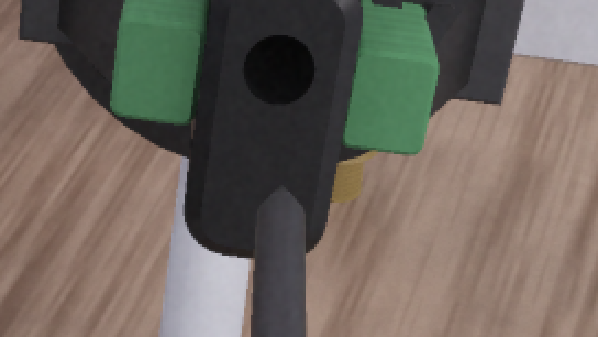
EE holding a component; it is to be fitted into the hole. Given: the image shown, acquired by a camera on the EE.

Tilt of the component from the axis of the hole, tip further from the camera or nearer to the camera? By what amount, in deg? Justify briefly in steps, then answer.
If it were straight, the component would be seen about 22° from end-on
It's seen about 23° from end-on
Its tail end leans 23 - 22 = 1° further from the camera, so its tip points nearer to the camera
So: 1° nearer
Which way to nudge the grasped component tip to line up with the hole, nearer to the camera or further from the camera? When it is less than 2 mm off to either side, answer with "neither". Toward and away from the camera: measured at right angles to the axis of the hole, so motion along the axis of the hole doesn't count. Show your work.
Tip at (281, 188), hole at (279, 70)
Gap along the axis ≈ 19.3 mm
Pushed straight in, it lands at (280, 110)
Its miss has a component of 40.7 px further from the camera
Scale that way ≈ 10.25 px/mm
Offset = 40.7 / 10.25 = 4.0 mm
So: Nearer
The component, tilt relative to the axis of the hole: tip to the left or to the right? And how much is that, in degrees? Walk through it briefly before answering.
Tip at (281, 188)
20 mm back along its center line: (279, 293)
If it were straight, that would be at (283, 289)
The difference has a component of 4.1 px to the left
At about 13.05 px/mm, that's 4.1 / 13.05 = 0.3 mm
Its tail end leans asin(0.3 / 20) = 1° that way, so its tip points to the right
So: 1° right
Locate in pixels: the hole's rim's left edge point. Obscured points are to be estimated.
(243, 71)
